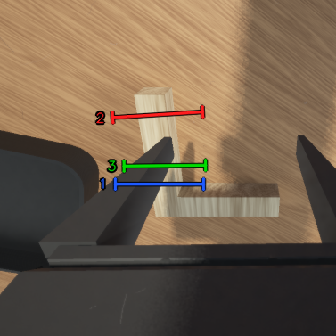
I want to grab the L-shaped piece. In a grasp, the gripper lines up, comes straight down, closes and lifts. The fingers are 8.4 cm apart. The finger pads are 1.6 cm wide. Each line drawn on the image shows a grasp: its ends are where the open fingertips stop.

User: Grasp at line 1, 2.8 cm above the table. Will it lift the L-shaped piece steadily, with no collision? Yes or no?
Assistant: No
